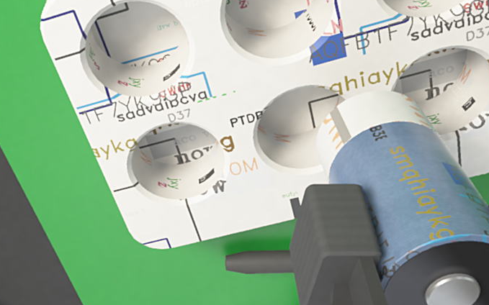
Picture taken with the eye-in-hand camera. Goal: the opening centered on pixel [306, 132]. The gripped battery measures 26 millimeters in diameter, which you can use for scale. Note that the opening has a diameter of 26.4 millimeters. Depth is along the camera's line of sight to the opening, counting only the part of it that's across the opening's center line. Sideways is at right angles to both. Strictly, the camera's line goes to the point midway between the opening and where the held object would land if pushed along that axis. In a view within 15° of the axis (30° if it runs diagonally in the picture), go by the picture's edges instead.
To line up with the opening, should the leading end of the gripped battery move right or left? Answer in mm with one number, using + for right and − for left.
-14
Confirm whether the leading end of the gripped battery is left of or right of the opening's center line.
Right
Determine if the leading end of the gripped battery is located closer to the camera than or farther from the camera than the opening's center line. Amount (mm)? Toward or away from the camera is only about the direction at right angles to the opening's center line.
Closer, 4 mm
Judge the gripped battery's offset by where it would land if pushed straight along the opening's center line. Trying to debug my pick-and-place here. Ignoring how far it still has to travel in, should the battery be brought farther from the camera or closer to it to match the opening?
Farther
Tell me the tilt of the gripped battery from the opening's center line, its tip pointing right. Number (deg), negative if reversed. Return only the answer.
0
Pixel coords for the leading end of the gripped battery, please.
x=370, y=137
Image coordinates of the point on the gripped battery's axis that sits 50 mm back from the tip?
x=450, y=291
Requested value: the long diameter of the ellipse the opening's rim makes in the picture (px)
100 px
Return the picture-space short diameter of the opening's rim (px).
79 px
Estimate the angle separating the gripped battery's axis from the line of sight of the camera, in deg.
37 degrees
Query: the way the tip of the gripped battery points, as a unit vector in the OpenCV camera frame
[0.00, -0.56, 0.83]
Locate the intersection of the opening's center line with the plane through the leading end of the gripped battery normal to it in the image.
x=320, y=169
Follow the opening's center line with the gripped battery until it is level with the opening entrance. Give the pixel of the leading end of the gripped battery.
x=351, y=101
